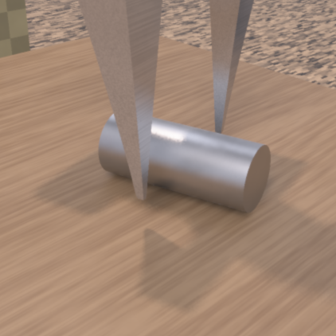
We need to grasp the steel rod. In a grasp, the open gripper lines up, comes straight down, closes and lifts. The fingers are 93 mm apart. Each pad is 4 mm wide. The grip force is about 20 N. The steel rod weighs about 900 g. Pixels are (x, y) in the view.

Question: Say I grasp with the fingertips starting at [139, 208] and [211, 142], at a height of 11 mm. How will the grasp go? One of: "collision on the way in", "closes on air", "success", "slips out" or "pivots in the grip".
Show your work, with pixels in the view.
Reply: Way in: clear.
The fingers overlap it by 28 mm from their tips.
Width at the pads: 39 mm
Once gripped, the pads press on it head-on.
Weight: about 900 g
Center of mass: [183, 159], 2 mm horizontally from the middle of where it's gripped
The pads can hold that.
Answer: success
